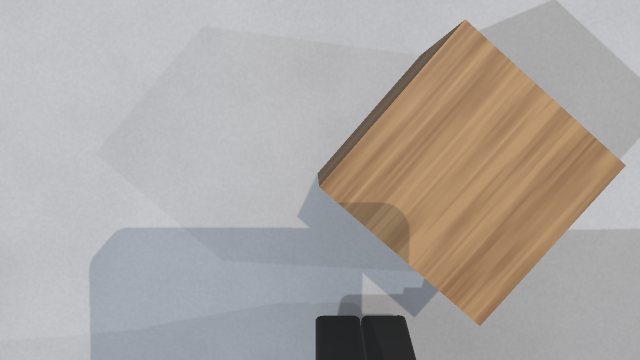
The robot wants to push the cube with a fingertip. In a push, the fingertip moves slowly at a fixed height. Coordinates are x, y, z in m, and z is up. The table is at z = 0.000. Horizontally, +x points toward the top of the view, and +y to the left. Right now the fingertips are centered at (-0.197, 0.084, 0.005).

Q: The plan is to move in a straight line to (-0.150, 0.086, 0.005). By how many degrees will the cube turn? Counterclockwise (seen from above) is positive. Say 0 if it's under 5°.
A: -36

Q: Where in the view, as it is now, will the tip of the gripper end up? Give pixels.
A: (351, 125)

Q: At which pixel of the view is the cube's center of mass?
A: (445, 170)

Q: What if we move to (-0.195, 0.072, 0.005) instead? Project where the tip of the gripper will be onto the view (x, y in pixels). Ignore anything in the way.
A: (410, 329)
